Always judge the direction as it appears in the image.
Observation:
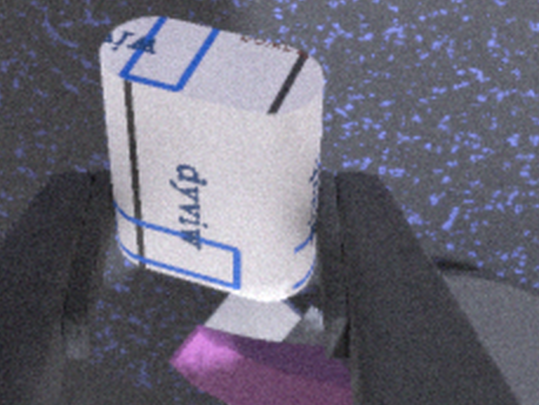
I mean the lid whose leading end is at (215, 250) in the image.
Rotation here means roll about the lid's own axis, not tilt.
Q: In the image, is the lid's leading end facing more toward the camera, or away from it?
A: Away

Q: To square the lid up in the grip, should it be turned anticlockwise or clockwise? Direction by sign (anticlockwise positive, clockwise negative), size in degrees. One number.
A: 21
